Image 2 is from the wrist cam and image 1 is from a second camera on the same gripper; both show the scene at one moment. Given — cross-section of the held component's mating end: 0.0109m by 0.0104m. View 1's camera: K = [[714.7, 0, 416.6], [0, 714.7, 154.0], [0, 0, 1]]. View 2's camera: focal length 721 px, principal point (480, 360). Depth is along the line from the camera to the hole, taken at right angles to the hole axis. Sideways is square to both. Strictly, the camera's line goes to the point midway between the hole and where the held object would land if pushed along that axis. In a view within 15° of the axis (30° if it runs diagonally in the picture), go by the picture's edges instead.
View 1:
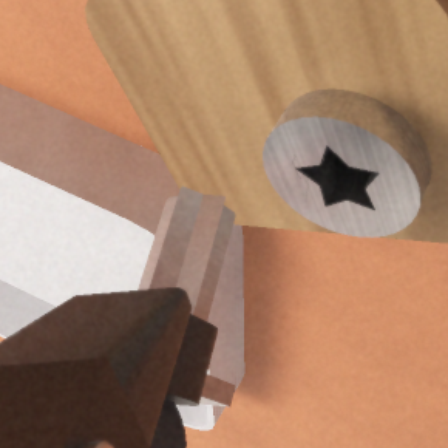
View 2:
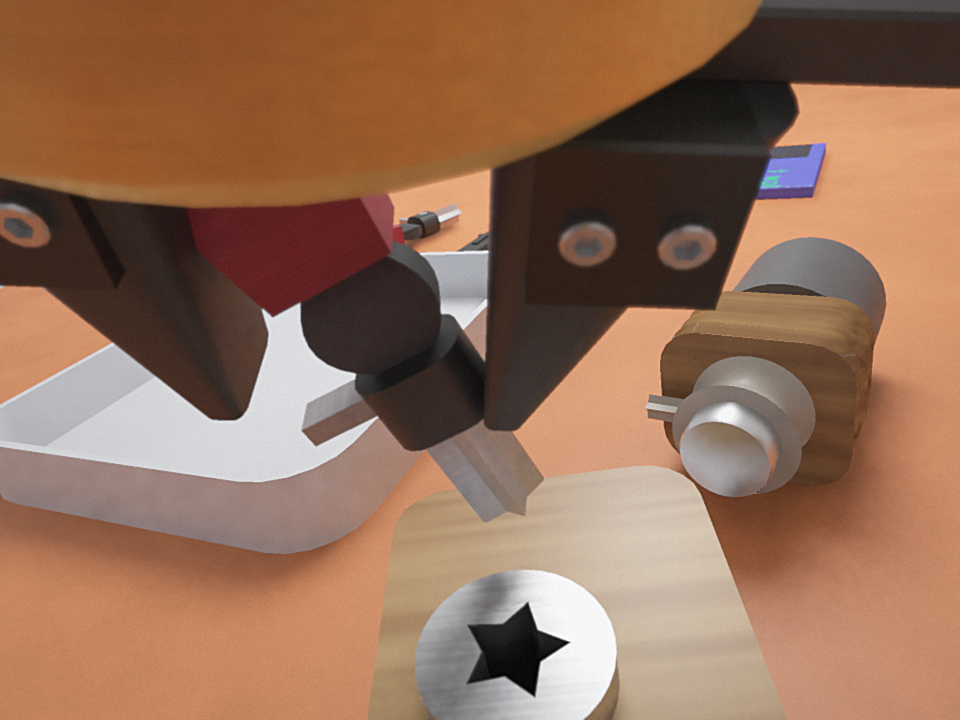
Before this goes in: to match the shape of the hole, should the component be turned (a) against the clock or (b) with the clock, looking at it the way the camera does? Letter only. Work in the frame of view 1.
b

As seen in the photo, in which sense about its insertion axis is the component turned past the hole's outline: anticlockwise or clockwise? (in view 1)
anticlockwise

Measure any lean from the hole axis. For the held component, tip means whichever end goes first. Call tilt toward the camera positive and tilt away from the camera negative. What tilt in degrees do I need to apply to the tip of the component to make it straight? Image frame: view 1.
-13°

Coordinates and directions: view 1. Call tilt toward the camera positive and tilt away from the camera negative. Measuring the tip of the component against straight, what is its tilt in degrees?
+13°

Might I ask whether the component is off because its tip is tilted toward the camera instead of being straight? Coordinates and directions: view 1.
Yes

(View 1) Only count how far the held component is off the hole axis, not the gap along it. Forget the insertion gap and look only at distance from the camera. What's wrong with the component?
Too far from the camera.

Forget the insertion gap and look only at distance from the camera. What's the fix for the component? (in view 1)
Move it toward the camera.

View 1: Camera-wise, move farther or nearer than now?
Nearer

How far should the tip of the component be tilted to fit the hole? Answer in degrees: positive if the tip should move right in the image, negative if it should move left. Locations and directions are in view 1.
+15°

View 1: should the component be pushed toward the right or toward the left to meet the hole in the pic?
toward the right
